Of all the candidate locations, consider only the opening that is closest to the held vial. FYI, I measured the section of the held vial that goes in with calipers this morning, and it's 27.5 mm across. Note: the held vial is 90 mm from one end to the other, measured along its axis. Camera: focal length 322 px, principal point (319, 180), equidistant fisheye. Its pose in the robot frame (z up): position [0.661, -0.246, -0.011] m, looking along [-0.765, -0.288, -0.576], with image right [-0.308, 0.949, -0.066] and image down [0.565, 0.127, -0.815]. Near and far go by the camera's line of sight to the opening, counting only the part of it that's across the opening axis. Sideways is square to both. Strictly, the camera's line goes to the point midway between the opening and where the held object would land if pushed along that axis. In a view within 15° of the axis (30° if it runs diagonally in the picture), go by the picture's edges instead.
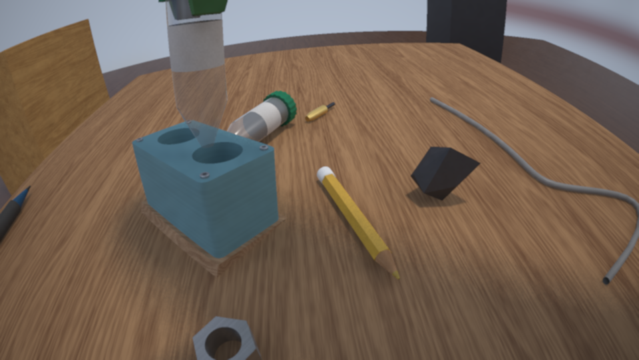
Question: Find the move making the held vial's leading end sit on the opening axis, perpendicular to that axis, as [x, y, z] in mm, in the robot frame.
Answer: [-4.3, 2.9, -0.6]

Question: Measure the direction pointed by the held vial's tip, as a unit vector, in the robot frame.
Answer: [0.09, -0.06, -0.99]

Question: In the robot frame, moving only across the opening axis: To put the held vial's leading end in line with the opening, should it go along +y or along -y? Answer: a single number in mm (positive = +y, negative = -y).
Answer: 2.9

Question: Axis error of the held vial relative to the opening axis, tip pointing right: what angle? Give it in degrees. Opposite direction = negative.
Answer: 0

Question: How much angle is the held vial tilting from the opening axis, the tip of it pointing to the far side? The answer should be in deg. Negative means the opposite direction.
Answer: 2

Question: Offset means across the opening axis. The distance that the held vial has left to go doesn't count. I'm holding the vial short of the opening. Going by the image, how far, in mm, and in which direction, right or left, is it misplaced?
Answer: 5.0 mm, left

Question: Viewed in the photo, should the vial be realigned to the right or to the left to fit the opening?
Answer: Right

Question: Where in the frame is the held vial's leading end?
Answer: (207, 145)

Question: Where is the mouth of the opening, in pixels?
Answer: (217, 152)

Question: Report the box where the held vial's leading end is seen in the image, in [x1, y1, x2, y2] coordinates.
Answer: [201, 142, 213, 148]

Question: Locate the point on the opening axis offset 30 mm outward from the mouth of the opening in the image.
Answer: (211, 100)

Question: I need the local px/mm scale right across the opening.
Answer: 1.7

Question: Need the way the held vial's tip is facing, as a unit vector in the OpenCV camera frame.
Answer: [-0.02, 0.85, 0.52]

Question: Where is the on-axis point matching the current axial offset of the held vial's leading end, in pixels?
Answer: (216, 143)

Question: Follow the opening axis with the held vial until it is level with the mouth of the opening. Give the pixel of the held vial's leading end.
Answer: (208, 154)

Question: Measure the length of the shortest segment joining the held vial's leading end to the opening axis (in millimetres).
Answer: 5.2 mm
